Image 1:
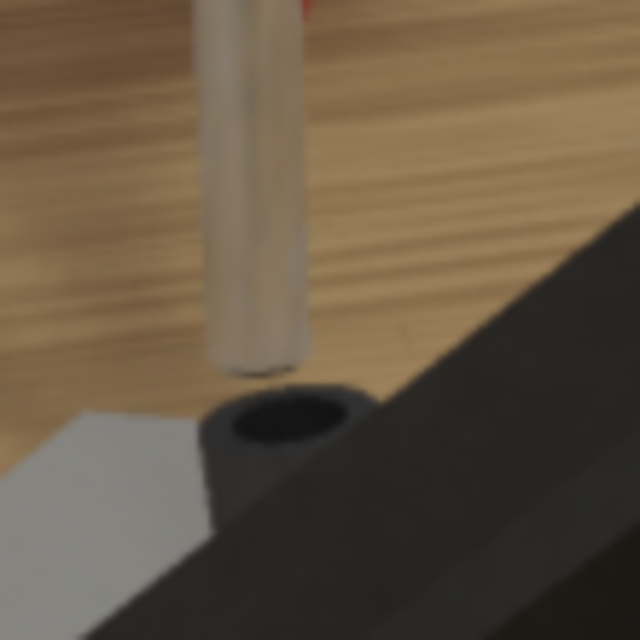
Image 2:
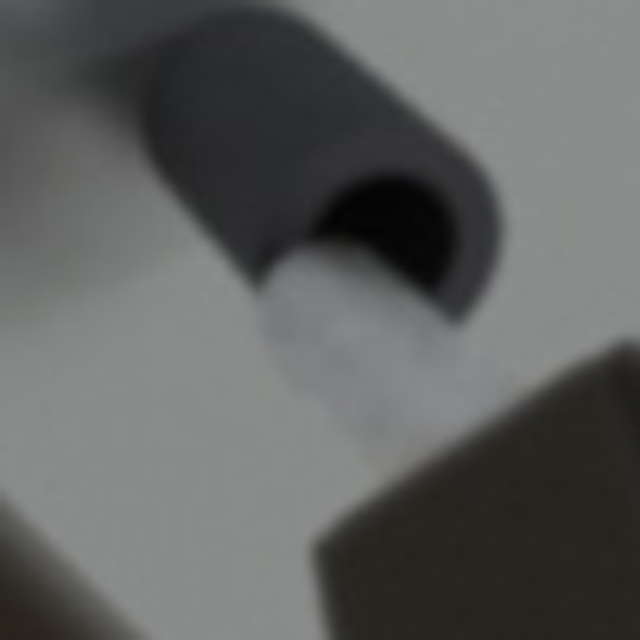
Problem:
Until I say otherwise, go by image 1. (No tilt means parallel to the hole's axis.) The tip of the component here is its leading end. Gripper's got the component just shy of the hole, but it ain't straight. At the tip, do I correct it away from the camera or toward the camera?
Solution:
Away

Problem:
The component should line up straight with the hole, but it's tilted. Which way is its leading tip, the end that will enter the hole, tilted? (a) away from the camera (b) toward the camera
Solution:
b

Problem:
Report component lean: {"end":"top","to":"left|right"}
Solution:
{"end":"top","to":"right"}

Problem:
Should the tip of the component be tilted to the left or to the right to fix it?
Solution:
The tip should be tilted to the right.

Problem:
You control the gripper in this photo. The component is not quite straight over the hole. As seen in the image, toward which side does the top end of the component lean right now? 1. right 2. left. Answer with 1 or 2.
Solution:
1

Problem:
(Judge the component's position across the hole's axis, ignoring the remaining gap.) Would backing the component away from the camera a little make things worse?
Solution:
Yes

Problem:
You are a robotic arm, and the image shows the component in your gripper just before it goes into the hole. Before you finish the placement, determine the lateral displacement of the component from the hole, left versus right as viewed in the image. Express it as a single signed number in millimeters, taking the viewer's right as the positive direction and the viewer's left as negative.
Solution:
-1.7 mm

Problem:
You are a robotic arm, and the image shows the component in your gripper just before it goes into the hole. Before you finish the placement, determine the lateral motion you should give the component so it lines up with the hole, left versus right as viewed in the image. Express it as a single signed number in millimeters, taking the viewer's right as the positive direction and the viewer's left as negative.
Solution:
+1.7 mm
